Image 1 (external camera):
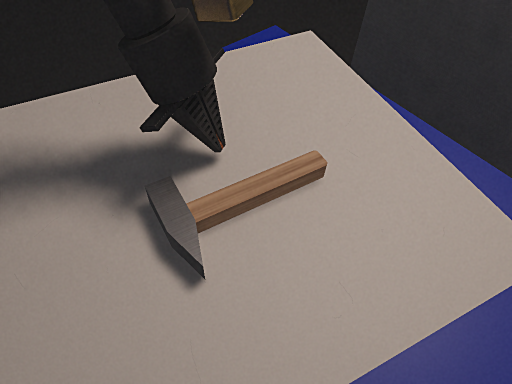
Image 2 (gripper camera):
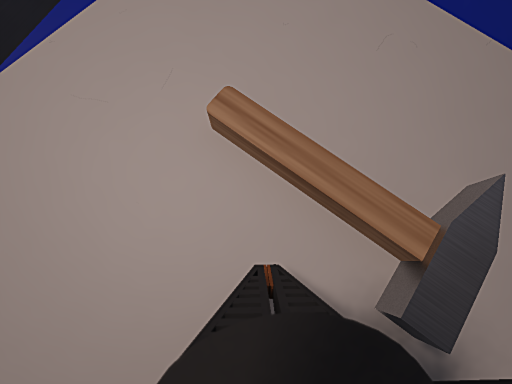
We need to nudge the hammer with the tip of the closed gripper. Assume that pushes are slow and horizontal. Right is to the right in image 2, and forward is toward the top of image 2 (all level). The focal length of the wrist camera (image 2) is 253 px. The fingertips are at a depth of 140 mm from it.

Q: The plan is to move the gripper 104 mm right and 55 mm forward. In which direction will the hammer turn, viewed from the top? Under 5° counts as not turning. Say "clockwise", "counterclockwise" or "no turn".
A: clockwise

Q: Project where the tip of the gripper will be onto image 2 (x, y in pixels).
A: (433, 177)

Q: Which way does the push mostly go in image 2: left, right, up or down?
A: right

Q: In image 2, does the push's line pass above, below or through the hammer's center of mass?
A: Above it

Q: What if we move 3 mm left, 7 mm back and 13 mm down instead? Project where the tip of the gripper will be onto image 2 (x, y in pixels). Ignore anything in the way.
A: (259, 281)
